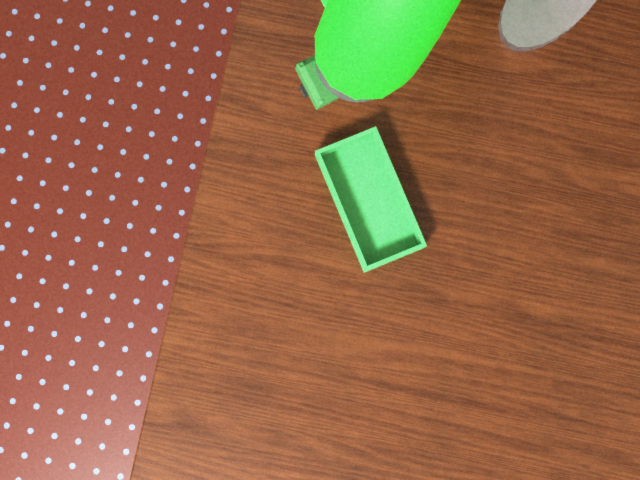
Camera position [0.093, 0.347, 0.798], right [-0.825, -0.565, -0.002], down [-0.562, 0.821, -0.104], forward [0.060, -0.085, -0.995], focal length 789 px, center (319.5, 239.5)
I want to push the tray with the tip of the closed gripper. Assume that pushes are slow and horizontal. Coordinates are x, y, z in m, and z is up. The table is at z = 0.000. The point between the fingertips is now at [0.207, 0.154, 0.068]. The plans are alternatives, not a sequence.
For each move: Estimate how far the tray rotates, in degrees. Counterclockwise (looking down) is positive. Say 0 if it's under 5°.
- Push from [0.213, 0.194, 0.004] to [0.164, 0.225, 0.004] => 13
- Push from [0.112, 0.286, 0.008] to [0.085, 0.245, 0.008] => 22
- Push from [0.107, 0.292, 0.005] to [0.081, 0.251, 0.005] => 20
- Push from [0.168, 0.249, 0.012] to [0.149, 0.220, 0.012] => -12
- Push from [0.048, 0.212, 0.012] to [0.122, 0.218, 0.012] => -13
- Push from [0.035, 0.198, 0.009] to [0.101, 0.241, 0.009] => -29
